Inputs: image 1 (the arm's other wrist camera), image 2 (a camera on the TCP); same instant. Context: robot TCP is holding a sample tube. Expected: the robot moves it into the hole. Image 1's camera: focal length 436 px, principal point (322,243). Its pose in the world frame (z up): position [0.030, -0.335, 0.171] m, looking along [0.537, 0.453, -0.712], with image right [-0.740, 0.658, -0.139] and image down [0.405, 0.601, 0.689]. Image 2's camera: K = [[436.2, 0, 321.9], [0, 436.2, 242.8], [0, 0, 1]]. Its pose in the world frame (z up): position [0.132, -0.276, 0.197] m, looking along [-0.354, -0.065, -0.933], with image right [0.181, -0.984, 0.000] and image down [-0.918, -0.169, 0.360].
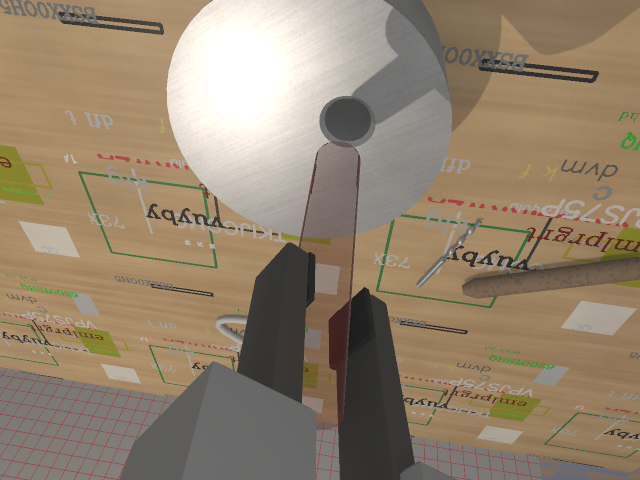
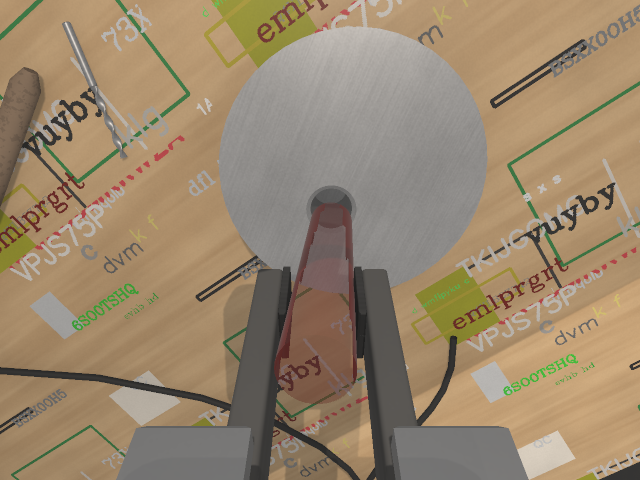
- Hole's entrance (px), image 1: (347,122)
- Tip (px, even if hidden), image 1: (338,158)
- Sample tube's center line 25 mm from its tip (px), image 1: (331,213)
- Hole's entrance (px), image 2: (331,210)
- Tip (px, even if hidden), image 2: (331,221)
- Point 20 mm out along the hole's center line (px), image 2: (332,227)
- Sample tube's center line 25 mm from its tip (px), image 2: (328,248)
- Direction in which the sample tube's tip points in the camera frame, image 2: [0.05, -0.36, 0.93]
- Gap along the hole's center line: 19 mm
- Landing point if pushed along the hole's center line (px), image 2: (330,205)
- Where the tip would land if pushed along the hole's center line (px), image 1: (344,127)
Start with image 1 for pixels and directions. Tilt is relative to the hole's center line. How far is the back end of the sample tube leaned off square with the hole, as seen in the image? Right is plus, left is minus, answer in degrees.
3°
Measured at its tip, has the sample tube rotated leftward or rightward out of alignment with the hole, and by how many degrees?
Leftward, 3°
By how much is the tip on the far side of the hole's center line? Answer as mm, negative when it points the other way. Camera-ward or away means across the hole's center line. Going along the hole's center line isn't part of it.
2
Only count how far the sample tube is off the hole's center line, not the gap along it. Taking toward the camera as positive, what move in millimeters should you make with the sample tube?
2 mm
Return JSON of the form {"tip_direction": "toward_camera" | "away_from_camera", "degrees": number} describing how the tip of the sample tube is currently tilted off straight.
{"tip_direction": "toward_camera", "degrees": 2}
